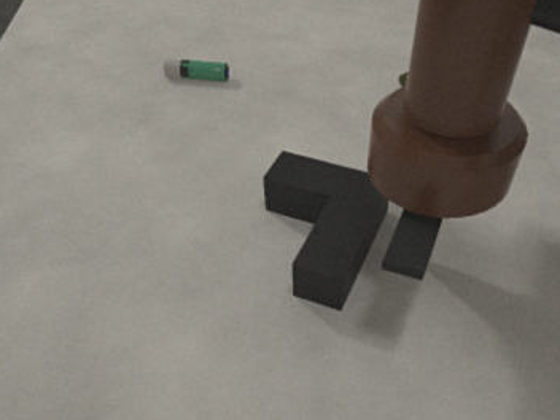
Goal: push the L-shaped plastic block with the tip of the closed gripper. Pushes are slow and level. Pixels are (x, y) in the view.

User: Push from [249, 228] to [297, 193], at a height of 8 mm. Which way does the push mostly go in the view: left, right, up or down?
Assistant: right

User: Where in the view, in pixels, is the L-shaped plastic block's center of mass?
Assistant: [330, 218]

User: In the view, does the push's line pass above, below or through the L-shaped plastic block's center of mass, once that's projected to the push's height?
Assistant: Above it

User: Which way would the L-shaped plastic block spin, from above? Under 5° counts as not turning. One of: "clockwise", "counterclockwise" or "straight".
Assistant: clockwise
